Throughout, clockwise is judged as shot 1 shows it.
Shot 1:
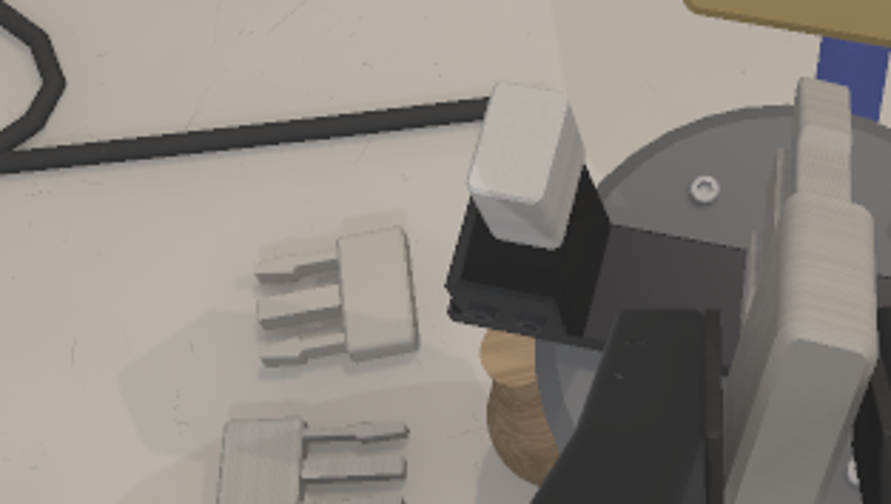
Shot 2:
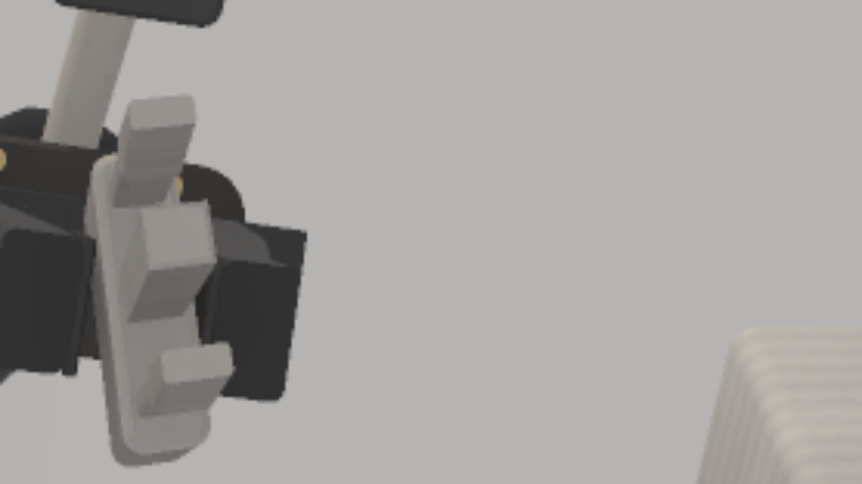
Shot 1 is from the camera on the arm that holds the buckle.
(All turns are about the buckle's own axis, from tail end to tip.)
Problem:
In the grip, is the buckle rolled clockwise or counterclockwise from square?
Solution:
clockwise
